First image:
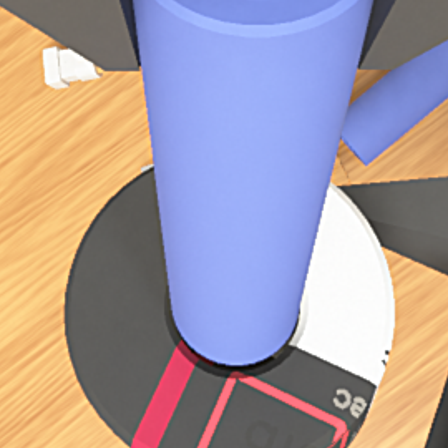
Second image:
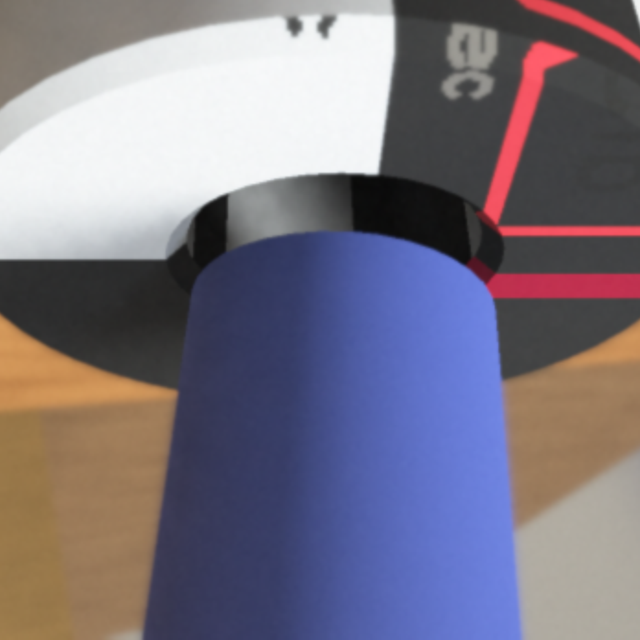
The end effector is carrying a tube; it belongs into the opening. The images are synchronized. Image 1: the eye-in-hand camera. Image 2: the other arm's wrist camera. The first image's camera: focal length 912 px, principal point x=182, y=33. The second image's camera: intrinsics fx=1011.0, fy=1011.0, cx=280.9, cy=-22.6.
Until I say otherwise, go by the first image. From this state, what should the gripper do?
Swing the tube's back end 4.8° to the left, pivoting on its tip. Move the tube 0.6 mm further from the camera. Then push it straight in.
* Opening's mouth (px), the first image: x=235, y=303
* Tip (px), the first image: x=235, y=299
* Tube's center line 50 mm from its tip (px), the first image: x=239, y=211
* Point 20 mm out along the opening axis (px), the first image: x=230, y=277
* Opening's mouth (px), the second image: x=334, y=261
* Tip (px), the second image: x=341, y=312
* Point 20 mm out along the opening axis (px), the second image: x=342, y=470
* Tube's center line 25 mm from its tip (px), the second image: x=332, y=601
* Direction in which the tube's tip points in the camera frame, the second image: [0.07, -0.70, 0.71]
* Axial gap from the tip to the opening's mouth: 5.6 mm
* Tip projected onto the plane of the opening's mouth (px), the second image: x=339, y=259
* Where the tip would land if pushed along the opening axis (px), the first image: x=236, y=305
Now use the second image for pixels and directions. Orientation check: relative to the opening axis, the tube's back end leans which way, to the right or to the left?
Left
